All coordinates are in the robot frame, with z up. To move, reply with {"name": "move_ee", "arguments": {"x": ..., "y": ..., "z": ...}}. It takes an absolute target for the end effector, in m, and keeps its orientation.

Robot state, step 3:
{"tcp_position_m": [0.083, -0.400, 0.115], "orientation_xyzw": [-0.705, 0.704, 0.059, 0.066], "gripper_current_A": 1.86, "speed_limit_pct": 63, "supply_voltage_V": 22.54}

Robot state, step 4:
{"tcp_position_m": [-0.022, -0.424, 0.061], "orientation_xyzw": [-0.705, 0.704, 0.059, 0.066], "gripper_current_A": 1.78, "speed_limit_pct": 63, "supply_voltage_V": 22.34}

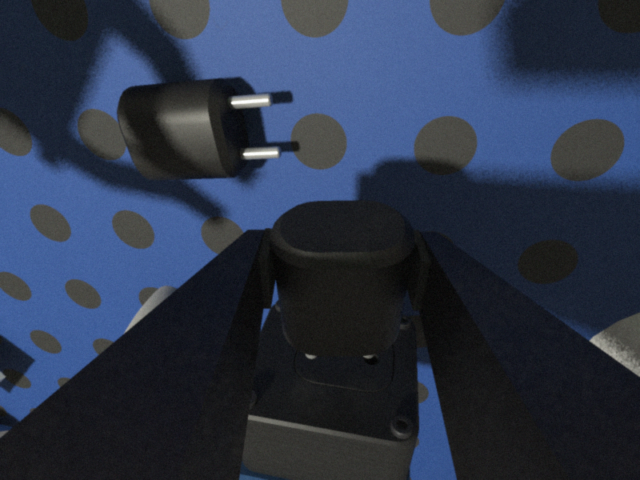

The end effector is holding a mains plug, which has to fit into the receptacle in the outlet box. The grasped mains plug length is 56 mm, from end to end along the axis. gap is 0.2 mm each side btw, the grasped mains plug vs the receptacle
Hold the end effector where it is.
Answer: {"name": "move_ee", "arguments": {"x": -0.022, "y": -0.424, "z": 0.061}}
